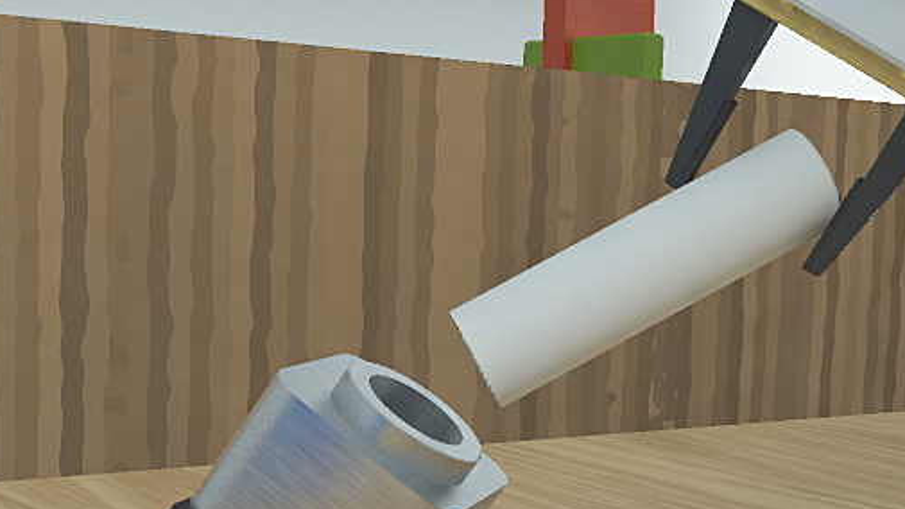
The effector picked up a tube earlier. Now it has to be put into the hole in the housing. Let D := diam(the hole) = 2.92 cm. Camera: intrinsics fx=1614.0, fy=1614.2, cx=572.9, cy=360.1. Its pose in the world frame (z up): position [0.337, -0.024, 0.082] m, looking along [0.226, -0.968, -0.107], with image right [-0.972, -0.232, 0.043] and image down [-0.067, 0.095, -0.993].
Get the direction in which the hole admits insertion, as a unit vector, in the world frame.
[0.56, 0.00, -0.83]
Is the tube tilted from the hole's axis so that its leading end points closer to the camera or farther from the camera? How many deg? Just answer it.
16 degrees closer
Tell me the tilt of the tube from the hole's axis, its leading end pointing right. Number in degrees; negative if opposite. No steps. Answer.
-26
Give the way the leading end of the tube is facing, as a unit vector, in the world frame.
[0.80, 0.32, -0.50]
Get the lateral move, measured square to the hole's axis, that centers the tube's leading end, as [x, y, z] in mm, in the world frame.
[3.5, 3.7, 2.4]
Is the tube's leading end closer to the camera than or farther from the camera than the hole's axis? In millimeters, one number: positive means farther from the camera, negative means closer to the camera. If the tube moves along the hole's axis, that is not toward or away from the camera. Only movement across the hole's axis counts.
2.8
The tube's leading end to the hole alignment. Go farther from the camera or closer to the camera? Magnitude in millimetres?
2.8 mm closer
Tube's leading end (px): (475, 360)
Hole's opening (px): (416, 409)
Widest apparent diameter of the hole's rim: 112 px
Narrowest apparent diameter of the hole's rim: 33 px
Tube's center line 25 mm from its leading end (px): (560, 314)
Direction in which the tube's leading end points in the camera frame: [-0.88, 0.48, -0.07]
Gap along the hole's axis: 19.2 mm
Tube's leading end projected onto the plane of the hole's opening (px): (433, 417)
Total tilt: 30 degrees
